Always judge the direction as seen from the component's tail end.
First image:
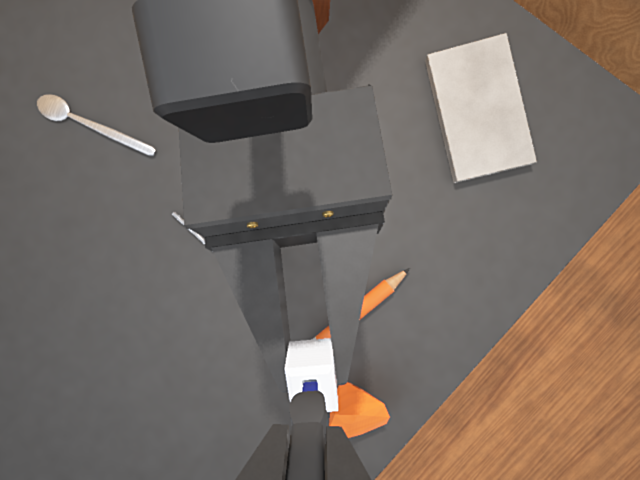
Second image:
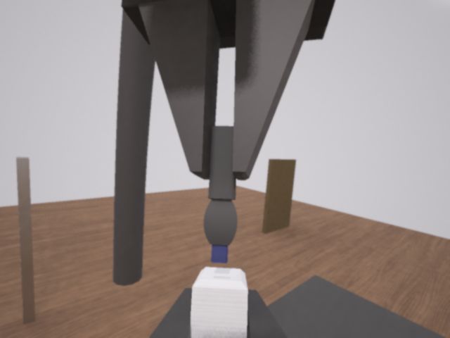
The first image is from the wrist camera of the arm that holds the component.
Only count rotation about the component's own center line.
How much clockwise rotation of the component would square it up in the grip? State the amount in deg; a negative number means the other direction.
+8
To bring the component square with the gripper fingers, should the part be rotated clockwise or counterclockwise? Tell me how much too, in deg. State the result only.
clockwise, 8°
